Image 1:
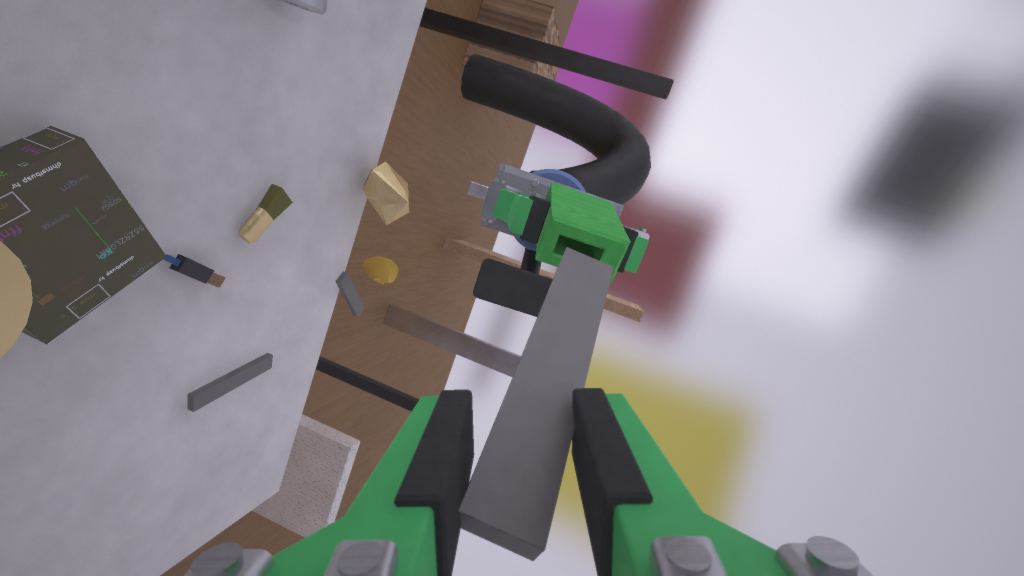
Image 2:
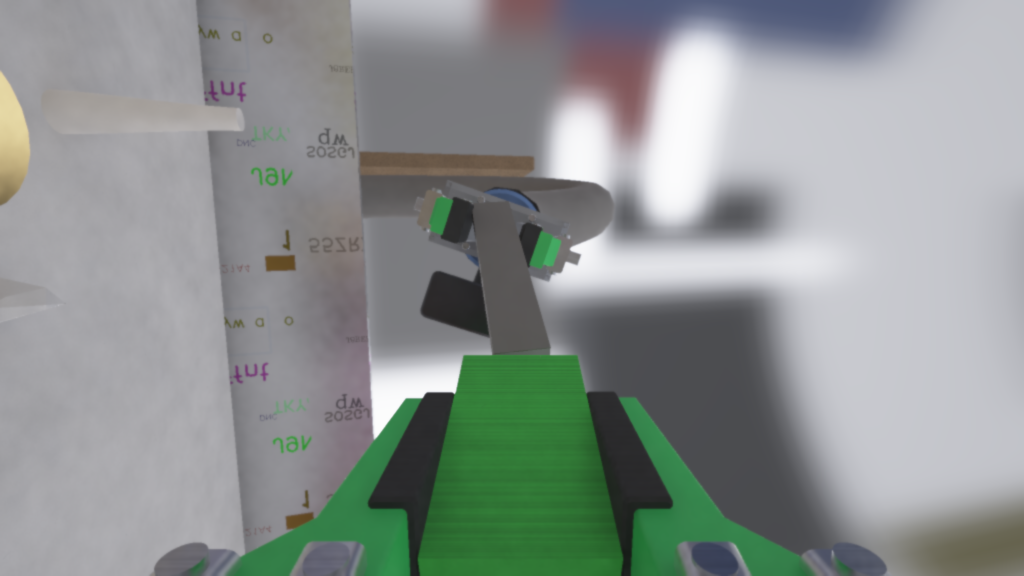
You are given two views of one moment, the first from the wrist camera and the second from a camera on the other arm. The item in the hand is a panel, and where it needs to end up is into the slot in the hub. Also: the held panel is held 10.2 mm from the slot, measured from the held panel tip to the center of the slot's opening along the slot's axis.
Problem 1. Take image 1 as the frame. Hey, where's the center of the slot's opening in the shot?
[578, 252]

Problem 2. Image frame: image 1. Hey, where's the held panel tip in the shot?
[586, 264]

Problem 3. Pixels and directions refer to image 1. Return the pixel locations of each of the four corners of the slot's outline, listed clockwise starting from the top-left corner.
[559, 235], [604, 250], [597, 268], [552, 253]

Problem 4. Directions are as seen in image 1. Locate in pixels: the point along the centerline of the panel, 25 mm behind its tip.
[569, 315]

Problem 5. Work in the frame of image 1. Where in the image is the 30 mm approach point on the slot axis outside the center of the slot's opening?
[585, 291]

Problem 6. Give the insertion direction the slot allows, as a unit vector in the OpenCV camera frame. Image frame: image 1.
[0.06, -0.44, 0.90]

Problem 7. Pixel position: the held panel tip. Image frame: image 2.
[522, 358]

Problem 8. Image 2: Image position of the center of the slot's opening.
[515, 379]

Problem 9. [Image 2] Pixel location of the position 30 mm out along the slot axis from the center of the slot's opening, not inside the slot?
[516, 323]

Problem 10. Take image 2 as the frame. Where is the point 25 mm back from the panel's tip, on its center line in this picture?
[509, 299]

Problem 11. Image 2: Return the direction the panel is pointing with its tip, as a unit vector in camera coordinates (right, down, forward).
[0.16, 0.63, -0.76]

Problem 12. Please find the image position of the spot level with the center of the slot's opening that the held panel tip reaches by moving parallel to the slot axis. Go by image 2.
[522, 380]

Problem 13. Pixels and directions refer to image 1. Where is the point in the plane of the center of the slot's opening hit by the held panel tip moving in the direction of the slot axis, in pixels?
[584, 252]

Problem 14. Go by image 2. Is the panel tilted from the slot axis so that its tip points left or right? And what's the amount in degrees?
9° right

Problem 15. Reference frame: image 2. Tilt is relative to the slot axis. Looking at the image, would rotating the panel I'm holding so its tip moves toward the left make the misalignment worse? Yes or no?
No

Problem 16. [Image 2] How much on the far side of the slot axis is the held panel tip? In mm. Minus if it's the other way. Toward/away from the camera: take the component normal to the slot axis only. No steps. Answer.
+0.4

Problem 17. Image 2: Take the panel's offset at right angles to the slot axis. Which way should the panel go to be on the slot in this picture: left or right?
left

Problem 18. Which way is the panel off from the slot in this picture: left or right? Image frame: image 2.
right

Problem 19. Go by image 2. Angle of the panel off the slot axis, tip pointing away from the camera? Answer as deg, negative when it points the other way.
+16

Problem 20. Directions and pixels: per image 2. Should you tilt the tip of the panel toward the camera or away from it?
toward

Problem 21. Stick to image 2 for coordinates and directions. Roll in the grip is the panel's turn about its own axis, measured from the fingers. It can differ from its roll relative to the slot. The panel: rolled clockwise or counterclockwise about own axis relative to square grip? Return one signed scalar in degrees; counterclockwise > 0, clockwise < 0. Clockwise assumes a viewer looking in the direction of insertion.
-17

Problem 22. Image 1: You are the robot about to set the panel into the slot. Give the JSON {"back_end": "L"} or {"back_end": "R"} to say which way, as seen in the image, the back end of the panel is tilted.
{"back_end": "L"}

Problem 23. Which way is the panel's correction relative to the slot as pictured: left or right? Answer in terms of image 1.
Left
